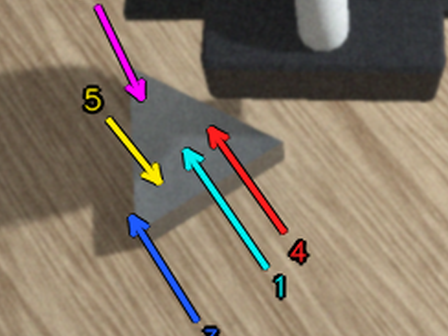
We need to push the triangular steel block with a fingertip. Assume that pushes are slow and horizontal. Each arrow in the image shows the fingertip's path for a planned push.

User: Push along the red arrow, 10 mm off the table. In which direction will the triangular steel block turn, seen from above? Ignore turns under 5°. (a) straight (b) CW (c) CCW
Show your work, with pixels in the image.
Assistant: The push goes from [283, 231] to [211, 129].
In the image, it goes mostly up.
The center of mass is at [185, 152].
The push's line passes right of the center of mass.
Pushing up, right of the center of mass, turns it counterclockwise.
Answer: c
